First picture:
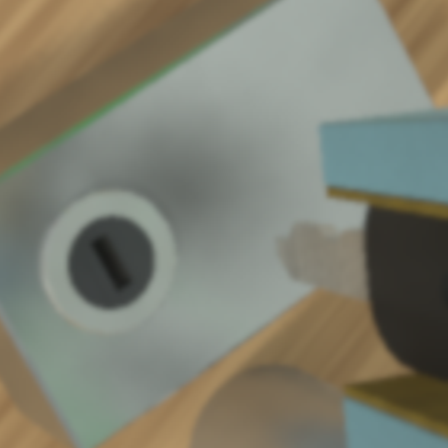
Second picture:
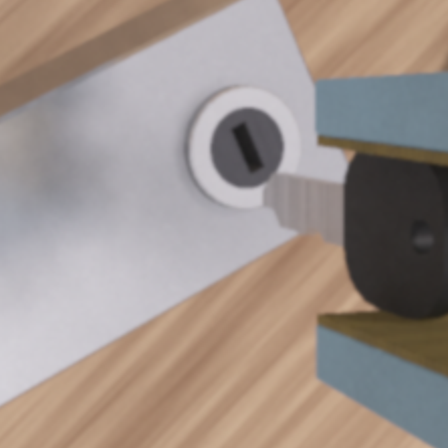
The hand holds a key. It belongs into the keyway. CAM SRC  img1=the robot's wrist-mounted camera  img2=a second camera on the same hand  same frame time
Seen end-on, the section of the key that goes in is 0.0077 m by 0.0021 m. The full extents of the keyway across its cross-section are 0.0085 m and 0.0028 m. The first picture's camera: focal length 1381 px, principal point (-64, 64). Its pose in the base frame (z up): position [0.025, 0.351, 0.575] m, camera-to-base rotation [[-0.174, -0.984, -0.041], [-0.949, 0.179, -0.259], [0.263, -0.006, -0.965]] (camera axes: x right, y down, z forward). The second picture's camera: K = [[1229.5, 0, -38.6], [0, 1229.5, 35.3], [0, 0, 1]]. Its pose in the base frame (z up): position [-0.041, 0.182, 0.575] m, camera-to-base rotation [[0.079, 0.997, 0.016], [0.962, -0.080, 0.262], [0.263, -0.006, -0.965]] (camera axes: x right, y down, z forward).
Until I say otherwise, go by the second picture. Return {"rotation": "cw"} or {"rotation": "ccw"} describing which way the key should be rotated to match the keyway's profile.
{"rotation": "ccw"}
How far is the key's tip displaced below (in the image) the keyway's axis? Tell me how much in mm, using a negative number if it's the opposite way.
7
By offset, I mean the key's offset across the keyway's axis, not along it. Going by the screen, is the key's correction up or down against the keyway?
The correction is up on the screen.
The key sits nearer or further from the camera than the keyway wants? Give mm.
Nearer, 11 mm.
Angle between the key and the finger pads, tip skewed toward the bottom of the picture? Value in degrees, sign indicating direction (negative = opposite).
0
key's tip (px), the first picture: (283, 244)
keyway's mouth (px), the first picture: (111, 262)
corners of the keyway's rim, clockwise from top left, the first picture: (89, 243), (105, 232), (133, 281), (117, 292)
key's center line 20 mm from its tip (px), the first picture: (373, 266)
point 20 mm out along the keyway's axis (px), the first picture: (171, 283)
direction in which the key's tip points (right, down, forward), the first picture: [-0.26, 0.00, 0.97]
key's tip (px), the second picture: (268, 197)
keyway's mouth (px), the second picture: (247, 147)
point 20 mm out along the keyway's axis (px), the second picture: (311, 158)
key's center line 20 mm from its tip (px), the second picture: (349, 216)
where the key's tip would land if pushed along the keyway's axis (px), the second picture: (181, 176)
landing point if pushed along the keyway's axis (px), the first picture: (185, 221)
